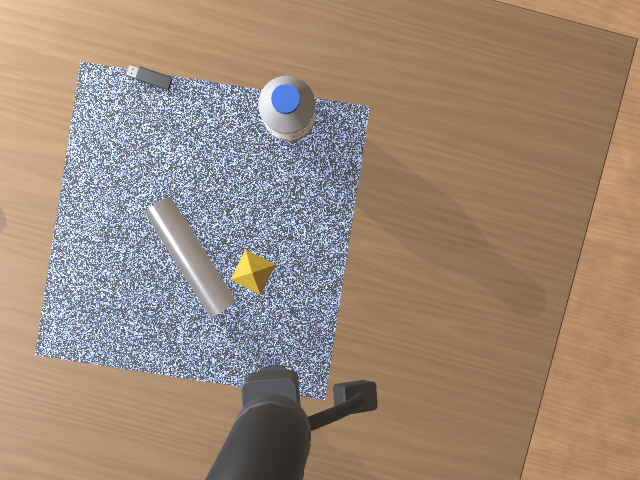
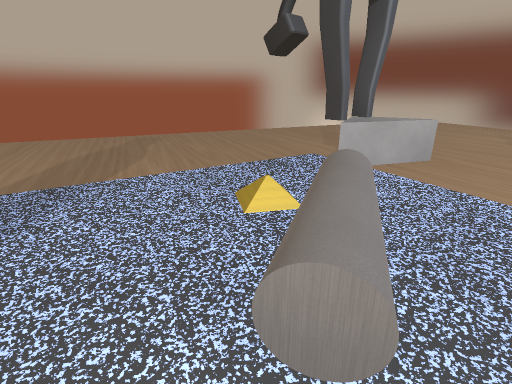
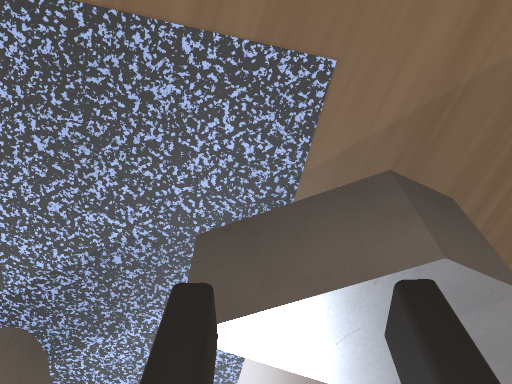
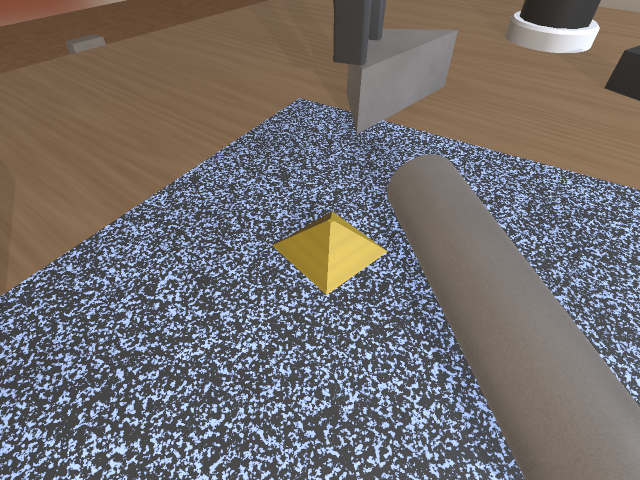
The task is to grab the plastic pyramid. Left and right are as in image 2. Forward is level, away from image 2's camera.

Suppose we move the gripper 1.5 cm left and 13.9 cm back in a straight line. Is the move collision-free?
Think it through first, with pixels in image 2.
Path of the gripper's tip: (349, 118) to (395, 139)
Height above the table: 4.7 cm to 4.7 cm
Nothing is in the way.
Answer: Yes.
